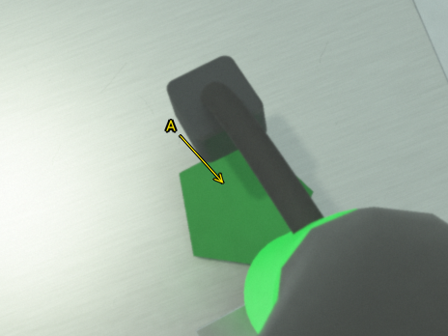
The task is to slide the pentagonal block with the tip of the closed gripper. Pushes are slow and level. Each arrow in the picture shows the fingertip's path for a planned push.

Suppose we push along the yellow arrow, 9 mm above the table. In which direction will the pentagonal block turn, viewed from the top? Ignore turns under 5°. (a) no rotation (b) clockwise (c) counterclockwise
a
